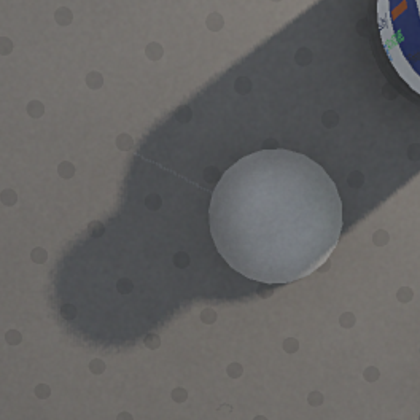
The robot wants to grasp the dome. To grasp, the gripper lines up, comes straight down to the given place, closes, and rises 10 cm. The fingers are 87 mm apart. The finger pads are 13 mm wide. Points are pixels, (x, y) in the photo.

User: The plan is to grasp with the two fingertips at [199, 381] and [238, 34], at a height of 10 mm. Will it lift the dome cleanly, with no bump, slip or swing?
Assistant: No.
